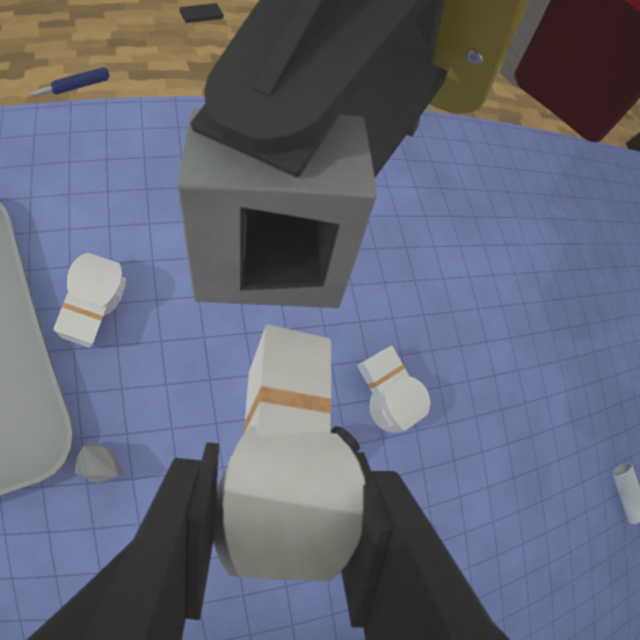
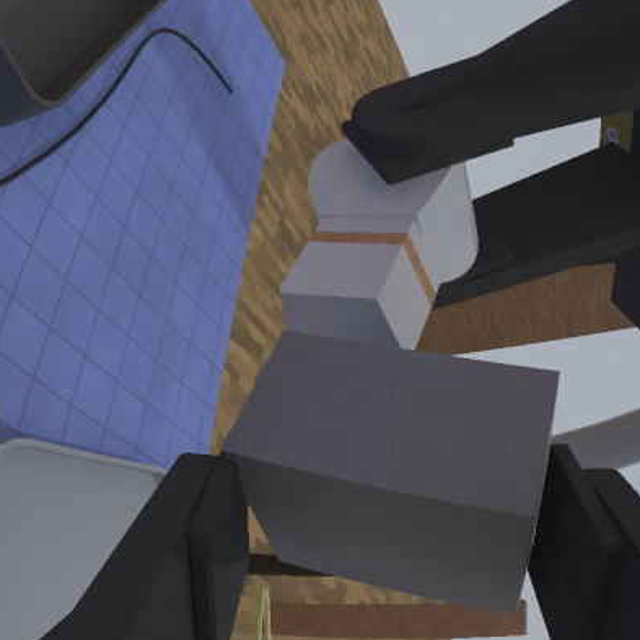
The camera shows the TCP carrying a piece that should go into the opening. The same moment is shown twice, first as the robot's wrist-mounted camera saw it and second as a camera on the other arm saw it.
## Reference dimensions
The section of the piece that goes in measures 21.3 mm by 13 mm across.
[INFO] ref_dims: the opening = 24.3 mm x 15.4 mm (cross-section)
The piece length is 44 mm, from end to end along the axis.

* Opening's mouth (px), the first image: (285, 255)
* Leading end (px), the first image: (288, 351)
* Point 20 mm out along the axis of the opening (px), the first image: (285, 356)
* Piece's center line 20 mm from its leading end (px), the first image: (283, 448)
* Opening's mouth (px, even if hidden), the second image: (427, 411)
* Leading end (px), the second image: (336, 325)
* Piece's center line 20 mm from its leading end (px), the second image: (377, 245)
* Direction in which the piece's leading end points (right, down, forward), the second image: [-0.33, 0.62, -0.72]
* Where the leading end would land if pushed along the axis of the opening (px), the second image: (310, 381)
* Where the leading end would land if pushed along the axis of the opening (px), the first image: (288, 303)

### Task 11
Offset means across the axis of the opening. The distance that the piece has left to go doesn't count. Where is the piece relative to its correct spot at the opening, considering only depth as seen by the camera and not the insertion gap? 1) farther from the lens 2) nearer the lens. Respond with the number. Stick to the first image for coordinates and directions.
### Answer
1

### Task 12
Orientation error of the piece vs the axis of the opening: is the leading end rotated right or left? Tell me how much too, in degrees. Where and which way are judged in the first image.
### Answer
2° right

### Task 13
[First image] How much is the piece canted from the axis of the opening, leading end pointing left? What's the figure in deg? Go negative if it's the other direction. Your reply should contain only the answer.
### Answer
-2

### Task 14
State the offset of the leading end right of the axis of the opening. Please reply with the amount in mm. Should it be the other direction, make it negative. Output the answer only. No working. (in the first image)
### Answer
0.6

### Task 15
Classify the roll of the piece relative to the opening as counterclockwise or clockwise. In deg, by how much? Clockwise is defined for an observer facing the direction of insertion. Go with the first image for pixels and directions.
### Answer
7° clockwise

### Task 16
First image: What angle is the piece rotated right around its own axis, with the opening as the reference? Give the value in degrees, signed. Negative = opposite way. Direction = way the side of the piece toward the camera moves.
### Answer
7

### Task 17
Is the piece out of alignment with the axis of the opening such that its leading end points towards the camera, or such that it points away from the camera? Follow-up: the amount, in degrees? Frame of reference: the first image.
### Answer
1° away

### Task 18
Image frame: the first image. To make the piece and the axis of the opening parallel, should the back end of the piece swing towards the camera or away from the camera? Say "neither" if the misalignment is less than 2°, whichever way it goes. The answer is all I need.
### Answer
neither

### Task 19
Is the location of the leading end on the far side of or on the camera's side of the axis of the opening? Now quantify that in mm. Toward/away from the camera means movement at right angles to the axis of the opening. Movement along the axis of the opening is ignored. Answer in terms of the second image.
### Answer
3.8 mm to the far side

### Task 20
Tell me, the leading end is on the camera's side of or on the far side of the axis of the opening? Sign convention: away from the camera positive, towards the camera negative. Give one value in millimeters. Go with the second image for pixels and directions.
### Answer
3.8

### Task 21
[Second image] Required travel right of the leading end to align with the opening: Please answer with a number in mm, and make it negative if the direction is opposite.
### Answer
16.7
